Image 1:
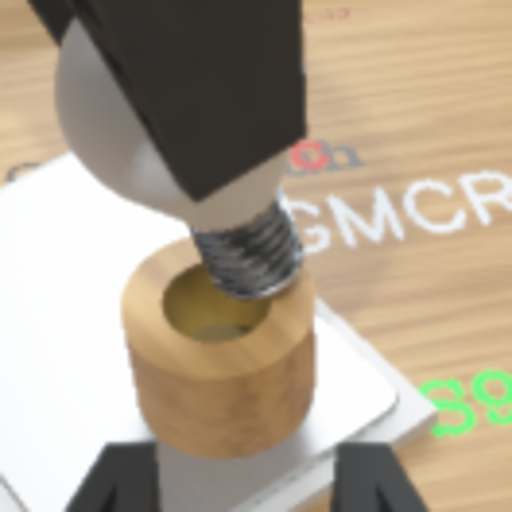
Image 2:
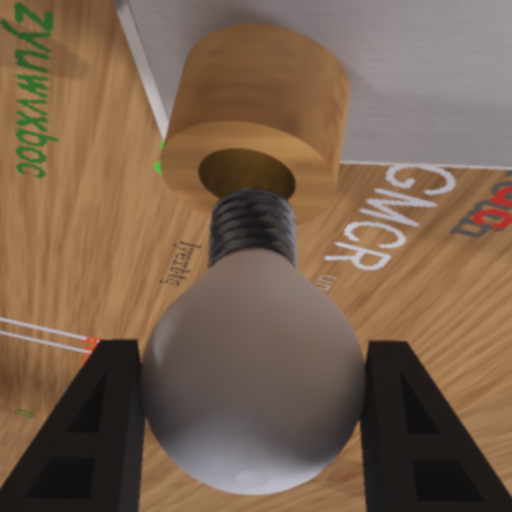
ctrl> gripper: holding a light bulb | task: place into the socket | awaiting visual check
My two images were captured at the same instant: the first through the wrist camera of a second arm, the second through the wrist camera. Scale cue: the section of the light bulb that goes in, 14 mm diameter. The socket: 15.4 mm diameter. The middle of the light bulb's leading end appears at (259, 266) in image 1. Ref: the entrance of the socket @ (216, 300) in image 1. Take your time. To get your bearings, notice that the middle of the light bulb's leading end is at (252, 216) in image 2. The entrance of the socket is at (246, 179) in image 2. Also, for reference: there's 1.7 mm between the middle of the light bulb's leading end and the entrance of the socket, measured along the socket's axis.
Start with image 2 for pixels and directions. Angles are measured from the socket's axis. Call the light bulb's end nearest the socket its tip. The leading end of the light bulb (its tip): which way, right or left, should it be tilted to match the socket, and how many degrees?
Right, 8°
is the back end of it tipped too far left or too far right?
right
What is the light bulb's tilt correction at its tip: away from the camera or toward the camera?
The tip needs 13° toward the camera.
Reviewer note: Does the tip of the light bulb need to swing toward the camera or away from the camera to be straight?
The tip needs to swing 13° toward the camera.
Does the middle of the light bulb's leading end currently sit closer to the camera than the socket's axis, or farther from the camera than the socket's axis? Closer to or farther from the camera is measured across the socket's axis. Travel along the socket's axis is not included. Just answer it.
farther
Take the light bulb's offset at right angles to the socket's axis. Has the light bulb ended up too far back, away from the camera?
Yes
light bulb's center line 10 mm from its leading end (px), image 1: (237, 215)
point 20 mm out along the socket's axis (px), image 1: (205, 195)
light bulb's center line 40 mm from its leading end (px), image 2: (252, 428)
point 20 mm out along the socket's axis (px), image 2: (223, 291)
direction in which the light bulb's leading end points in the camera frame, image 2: [0.01, -0.78, 0.62]
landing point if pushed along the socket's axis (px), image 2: (254, 207)
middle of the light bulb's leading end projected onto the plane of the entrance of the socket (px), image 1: (260, 274)
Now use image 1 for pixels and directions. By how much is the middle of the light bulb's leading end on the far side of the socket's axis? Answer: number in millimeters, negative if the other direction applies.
+4.1
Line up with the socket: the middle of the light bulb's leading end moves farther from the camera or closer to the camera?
closer
